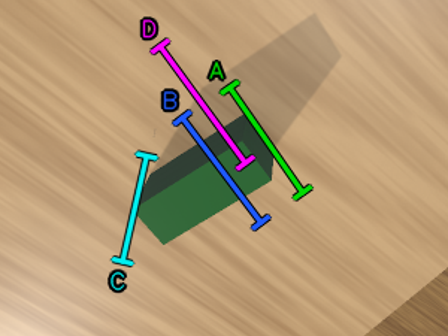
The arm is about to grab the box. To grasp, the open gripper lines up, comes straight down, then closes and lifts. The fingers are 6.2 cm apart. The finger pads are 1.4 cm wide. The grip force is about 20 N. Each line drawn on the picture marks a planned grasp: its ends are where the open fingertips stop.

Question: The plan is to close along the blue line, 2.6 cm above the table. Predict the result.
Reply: It's held firmly, and lifts cleanly.
